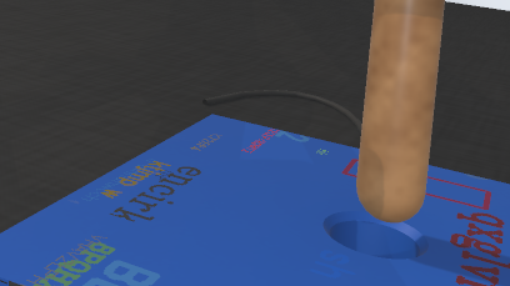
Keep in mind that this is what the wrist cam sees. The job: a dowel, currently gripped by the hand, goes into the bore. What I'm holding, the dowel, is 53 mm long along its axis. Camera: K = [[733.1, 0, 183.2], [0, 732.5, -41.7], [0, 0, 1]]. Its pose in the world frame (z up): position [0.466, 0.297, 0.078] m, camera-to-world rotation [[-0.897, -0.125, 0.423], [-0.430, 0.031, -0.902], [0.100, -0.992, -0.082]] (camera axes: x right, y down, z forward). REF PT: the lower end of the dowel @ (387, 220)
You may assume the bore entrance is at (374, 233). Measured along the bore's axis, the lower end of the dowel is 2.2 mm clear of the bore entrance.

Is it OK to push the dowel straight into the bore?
No. Swing the dowel's tail end 5 deg toward the camera, pivoting on its tip. Shift the dowel 1 mm left. Then push it straight in.
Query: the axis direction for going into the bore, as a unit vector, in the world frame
[0.00, 0.00, -1.00]
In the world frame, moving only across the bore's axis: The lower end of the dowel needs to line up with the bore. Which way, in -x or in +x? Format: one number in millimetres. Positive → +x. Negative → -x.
1
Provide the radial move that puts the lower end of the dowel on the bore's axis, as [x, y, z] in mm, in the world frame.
[1.3, -0.5, 0.0]
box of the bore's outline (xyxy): [330, 214, 420, 255]
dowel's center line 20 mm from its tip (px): (404, 50)
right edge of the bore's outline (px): (420, 243)
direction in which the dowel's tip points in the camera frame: [-0.10, 0.99, 0.00]
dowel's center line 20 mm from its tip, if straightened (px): (408, 52)
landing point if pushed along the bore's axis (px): (384, 238)
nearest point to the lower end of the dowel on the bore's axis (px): (377, 215)
